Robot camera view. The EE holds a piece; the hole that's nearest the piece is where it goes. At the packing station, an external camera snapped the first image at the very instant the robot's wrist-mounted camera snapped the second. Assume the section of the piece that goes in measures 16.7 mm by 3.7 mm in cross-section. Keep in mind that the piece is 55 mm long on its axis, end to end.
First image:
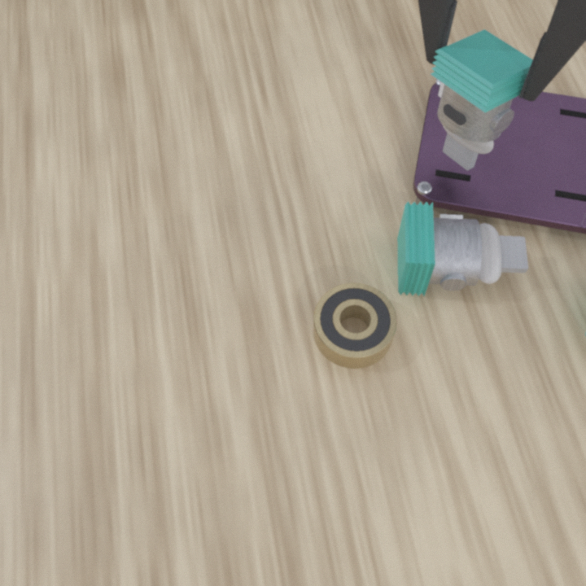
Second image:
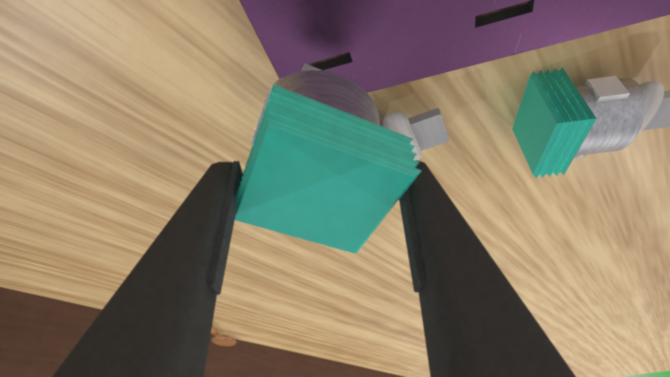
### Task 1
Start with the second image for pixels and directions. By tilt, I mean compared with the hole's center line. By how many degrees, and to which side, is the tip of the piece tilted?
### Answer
2° to the right
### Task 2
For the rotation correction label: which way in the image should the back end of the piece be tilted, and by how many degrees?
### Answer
Right, 2°
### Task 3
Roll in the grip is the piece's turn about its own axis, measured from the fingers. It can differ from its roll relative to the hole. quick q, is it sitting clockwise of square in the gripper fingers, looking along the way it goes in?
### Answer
yes
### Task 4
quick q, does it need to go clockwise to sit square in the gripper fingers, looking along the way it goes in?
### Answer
no
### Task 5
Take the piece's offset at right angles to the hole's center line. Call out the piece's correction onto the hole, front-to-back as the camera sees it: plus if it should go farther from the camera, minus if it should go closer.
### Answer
+2 mm
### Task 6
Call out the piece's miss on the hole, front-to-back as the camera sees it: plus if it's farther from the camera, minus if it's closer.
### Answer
-2 mm
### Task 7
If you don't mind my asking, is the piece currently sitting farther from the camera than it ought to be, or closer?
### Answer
closer
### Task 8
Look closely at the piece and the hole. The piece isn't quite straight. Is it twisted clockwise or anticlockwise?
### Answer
clockwise
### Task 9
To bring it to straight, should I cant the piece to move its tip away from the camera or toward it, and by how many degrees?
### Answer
Tip toward the camera, 11°
